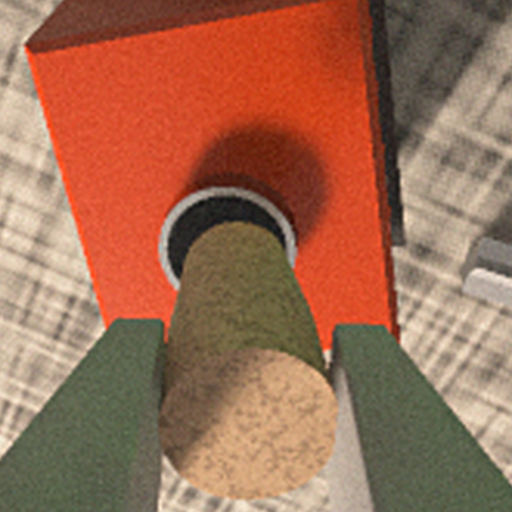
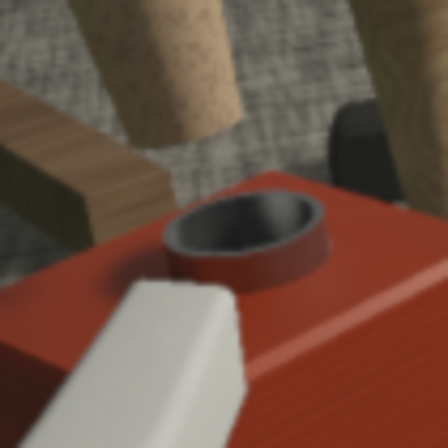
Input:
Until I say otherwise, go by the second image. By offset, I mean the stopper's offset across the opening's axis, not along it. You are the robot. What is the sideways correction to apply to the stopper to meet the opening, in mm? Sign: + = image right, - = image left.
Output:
+5.2 mm
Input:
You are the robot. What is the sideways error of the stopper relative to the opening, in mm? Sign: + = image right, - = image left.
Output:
-5.2 mm
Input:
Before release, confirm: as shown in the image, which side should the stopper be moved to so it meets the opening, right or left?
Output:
Right
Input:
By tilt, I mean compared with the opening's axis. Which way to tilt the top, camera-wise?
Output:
Toward the camera.
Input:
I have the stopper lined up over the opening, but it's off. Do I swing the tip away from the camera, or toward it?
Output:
Away from the camera.
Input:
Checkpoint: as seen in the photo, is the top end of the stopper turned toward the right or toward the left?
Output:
left
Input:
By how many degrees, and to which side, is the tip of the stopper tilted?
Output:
5.2° to the right
